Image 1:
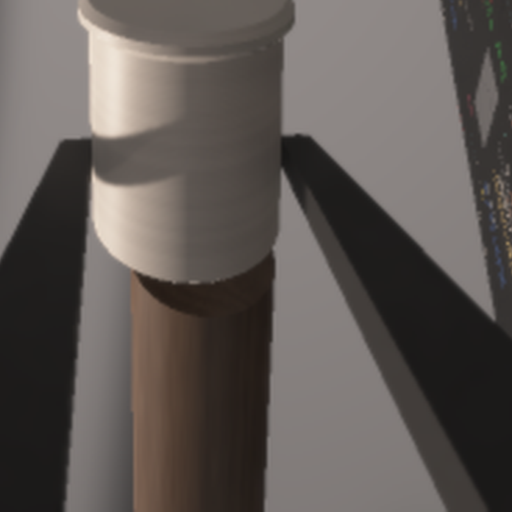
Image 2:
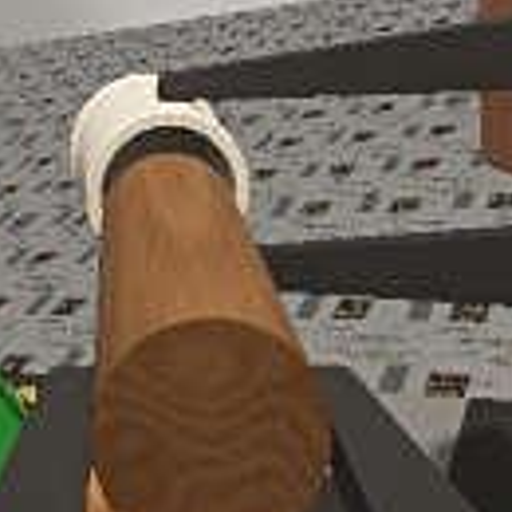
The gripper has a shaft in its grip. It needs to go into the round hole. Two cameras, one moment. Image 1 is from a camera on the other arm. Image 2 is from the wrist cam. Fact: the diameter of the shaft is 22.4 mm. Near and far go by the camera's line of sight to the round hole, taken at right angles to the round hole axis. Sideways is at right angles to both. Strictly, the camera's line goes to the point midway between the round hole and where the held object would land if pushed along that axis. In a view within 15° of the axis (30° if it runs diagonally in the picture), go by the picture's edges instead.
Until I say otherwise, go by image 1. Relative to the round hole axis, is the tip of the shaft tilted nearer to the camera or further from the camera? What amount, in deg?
5° nearer
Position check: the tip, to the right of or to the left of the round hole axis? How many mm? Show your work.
Tip at (202, 253), round hole at (185, 213)
Gap along the axis ≈ 7.5 mm
Pushed straight in, it lands at (202, 209)
Its miss has a component of 17.0 px to the right
Scale that way ≈ 6.52 px/mm
Offset = 17.0 / 6.52 = 2.6 mm
So: 2.6 mm right
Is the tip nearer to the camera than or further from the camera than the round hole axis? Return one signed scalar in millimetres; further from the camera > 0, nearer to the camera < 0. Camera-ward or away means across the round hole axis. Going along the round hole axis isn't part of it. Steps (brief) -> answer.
Image 1: tip at (202, 253), round hole at (185, 213)
Image 2: tip at (170, 222), round hole at (168, 193)
Let g be the gap along the axis, d the offset away from image 1's camera, and s the offset to the right in image 1
s ≈ 2.6 mm
In image 1 it looks 5.3 mm out along the axis: 0.8 g - 0.6 d + 0.01 s = 5.3
In image 2 it looks -2.0 mm across the axis (right is positive): -0.93 d - 0.37 s = -2.0
Solving: g = 7.4 mm, d = 1.1 mm
So: 1.1
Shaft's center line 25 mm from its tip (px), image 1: (200, 379)
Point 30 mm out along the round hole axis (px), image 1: (185, 383)
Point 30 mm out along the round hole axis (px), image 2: (197, 249)
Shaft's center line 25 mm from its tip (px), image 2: (180, 275)
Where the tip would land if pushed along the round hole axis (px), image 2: (164, 209)
